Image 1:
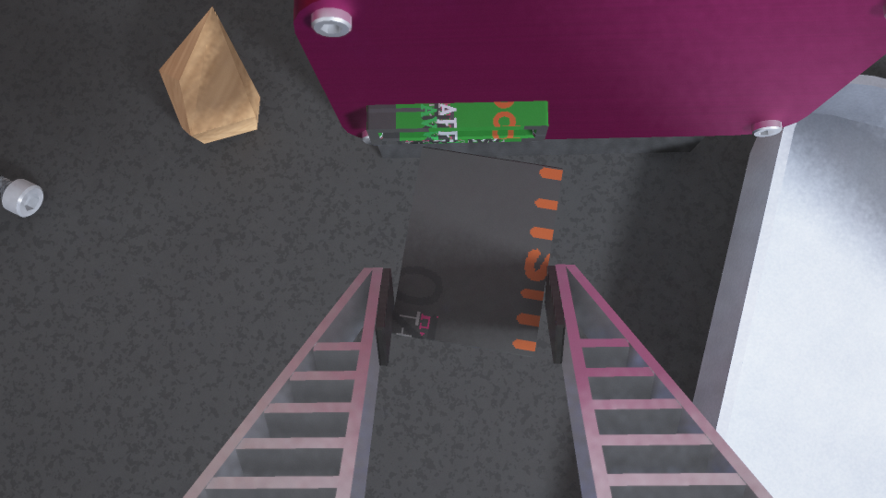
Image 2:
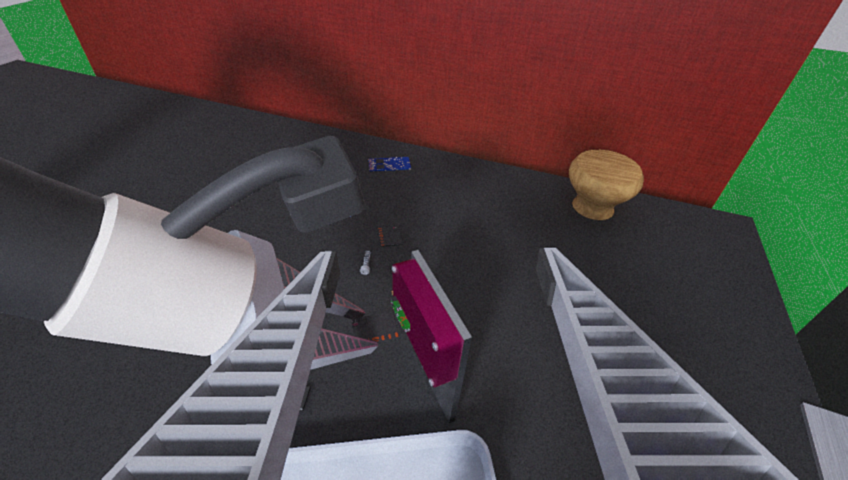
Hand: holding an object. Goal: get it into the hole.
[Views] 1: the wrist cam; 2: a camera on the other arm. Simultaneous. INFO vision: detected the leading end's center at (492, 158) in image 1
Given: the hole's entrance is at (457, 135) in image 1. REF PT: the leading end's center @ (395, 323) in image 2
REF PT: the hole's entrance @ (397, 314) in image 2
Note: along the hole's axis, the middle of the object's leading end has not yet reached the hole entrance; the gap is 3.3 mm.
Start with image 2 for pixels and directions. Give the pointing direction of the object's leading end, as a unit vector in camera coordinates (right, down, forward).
[0.97, -0.18, 0.15]
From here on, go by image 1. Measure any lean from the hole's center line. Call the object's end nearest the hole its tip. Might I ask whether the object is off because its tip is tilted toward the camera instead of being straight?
Yes
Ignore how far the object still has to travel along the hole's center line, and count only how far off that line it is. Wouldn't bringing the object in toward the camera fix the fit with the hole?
Yes
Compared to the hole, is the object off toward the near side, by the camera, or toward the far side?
Toward the far side, 3 mm.
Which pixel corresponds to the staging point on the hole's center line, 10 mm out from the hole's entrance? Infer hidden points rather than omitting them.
(458, 193)
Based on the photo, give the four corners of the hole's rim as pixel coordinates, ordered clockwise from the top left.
(380, 133), (534, 130), (532, 137), (383, 140)
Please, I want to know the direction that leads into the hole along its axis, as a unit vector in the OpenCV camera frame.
[-0.01, -0.98, 0.18]
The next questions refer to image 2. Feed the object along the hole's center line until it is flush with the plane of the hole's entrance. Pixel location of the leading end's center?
(400, 322)
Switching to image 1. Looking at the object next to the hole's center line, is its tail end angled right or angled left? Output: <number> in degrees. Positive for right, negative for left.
-10
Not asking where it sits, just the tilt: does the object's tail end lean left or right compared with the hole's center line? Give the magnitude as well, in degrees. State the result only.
left, 10°
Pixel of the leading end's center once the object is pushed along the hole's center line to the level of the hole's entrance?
(491, 139)
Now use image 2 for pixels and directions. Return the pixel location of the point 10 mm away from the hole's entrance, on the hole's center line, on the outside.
(384, 318)
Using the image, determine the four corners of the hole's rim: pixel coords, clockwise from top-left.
(391, 300), (403, 326), (403, 329), (391, 303)
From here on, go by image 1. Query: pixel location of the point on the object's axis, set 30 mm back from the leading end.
(463, 333)
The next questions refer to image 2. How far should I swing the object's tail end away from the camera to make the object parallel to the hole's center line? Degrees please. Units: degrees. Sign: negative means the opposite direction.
-9
